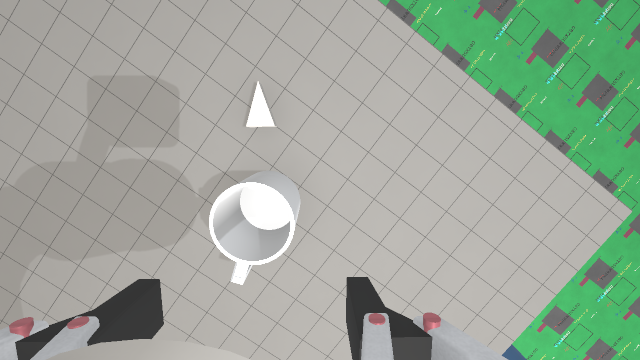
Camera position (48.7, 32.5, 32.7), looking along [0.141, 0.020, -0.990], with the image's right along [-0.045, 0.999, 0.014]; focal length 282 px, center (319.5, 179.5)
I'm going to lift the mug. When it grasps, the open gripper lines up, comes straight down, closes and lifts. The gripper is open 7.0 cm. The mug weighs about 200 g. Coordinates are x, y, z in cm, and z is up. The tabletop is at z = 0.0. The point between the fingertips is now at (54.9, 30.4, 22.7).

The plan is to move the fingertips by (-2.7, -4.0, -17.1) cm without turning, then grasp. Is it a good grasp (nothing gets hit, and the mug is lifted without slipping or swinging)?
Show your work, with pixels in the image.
Open fingertips: (215, 173) and (288, 173)
Their height above the table: 5.6 cm
Way in: clear.
The fingers overlap it by 3.5 cm from their tips.
They meet a corner or a slope.
That's too steep for friction to hold.
Answer: No.

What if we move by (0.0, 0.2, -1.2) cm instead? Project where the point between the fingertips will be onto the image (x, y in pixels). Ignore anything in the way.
(265, 285)
